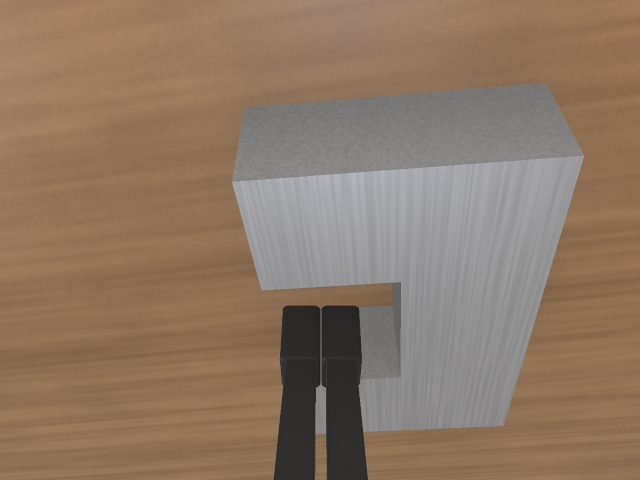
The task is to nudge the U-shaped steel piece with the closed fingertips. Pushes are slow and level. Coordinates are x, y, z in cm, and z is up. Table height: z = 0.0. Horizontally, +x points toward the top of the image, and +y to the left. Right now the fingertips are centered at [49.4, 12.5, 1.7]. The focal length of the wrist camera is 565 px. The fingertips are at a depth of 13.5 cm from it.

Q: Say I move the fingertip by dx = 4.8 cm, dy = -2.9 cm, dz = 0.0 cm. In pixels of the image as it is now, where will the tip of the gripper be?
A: [484, 162]

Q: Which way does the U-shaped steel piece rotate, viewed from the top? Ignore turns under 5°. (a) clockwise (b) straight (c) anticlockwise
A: a
